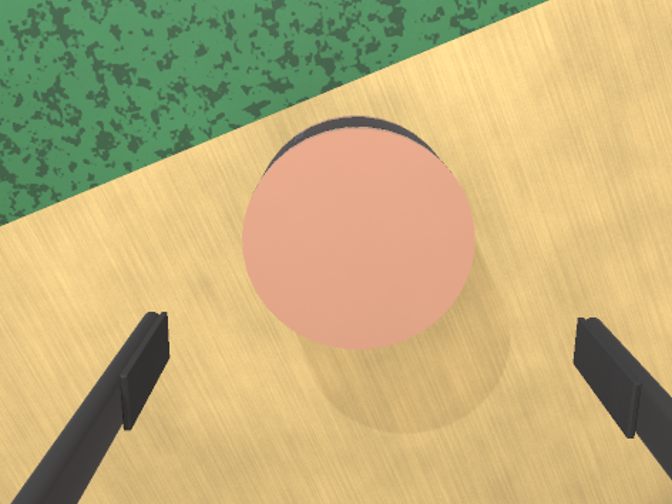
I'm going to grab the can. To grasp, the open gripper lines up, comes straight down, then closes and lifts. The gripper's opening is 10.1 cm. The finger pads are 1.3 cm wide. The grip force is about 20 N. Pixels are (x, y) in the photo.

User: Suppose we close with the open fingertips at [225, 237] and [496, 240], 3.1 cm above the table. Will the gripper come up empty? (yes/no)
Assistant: no
